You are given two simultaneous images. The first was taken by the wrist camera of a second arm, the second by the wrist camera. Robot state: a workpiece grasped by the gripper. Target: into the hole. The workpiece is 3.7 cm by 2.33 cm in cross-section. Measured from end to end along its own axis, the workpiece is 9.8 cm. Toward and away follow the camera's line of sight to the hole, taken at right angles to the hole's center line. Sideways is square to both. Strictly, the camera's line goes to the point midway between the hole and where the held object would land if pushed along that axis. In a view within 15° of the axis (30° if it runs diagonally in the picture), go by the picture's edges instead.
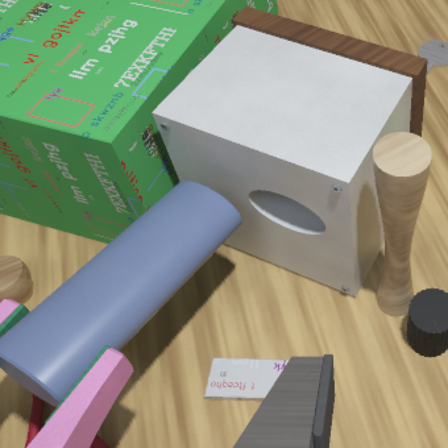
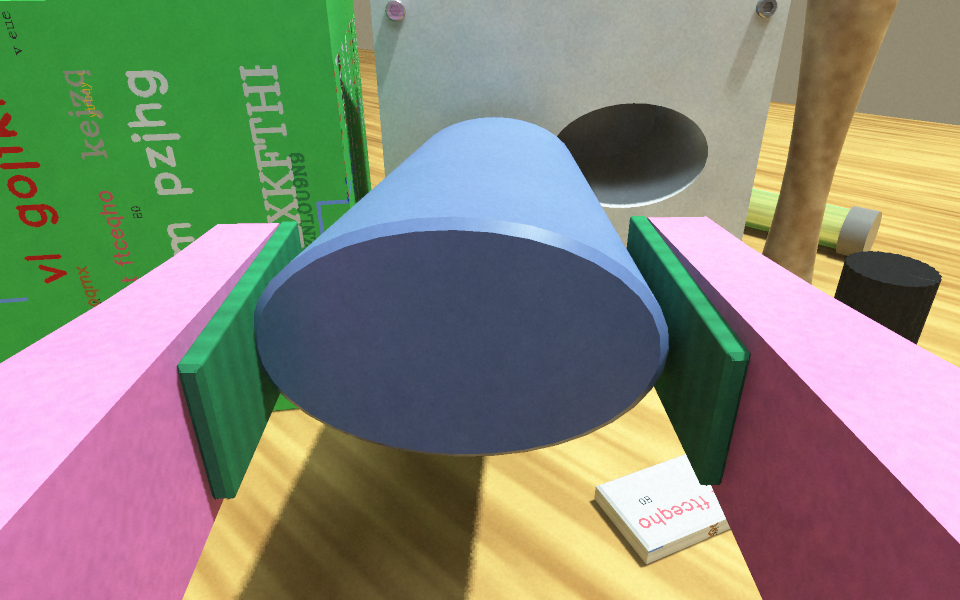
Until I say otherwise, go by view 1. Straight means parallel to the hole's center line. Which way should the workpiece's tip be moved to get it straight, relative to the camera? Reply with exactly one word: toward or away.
toward

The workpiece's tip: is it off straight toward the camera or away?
Away, by 4°.

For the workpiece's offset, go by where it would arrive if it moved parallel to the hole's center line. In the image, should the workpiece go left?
No

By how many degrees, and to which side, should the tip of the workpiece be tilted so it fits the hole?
8° to the left
